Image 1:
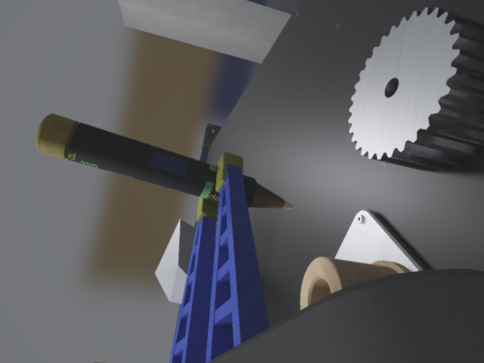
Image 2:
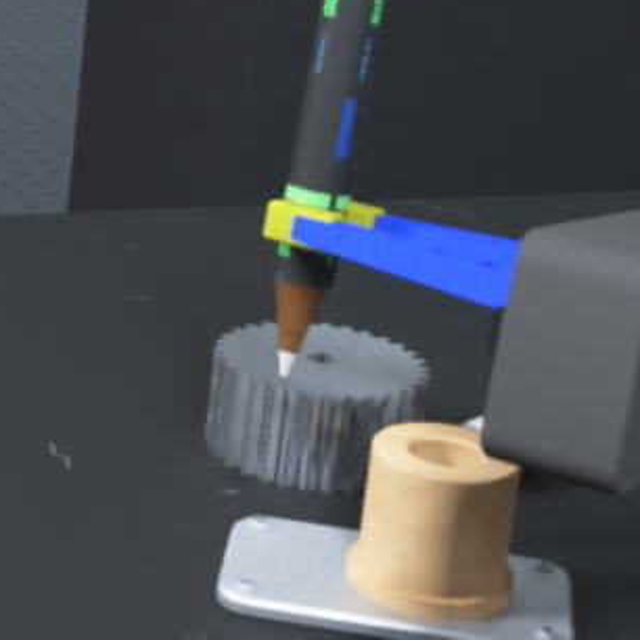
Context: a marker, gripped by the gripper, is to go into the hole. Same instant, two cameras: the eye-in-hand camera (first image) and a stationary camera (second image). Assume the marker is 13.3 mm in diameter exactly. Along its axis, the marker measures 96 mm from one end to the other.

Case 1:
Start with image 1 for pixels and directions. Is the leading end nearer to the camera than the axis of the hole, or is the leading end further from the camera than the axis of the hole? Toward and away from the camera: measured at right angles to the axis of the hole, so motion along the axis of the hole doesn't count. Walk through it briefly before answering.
Image 1: leading end at (292, 207), hole at (318, 301)
Image 2: leading end at (284, 375), hole at (446, 451)
Let g be the gap along the axis, d the offset away from image 1's camera, and s the offset downward in image 1
s ≈ -33.0 mm
In image 1 it looks 11.2 mm out along the axis: 0.88 g + 0.47 d + 0.08 s = 11.2
In image 2 it looks -35.5 mm across the axis (right is positive): -0.79 d + 0.61 s = -35.5
Solving: g = 5.3 mm, d = 19.5 mm
Answer: Further
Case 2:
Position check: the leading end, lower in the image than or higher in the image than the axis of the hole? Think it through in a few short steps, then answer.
Leading end at (292, 207), hole at (318, 301)
Gap along the axis ≈ 5.3 mm
Pushed straight in, it lands at (304, 209)
Its miss has a component of 87.9 px toward the top of the picture
Scale that way ≈ 2.66 px/mm
Offset = 87.9 / 2.66 = 33.0 mm
Answer: Higher
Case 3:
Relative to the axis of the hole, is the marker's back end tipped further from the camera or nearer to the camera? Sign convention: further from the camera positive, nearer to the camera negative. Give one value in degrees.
-8
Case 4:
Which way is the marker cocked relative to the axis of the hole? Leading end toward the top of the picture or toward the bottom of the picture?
Down
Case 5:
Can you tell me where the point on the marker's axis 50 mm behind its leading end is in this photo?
(178, 172)
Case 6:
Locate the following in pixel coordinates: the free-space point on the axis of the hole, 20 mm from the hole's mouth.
(263, 294)
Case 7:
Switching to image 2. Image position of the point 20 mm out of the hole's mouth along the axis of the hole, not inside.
(459, 358)
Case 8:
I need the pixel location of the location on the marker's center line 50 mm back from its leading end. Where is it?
(327, 143)
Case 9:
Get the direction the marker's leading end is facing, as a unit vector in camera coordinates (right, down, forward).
[-0.17, 0.98, 0.09]
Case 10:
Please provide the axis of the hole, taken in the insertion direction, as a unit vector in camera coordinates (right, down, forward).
[-0.09, 0.97, 0.23]
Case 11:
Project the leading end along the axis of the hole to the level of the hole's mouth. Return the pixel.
(281, 398)
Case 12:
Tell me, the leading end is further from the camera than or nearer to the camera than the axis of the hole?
Further
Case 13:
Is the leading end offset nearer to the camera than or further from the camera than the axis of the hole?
Further
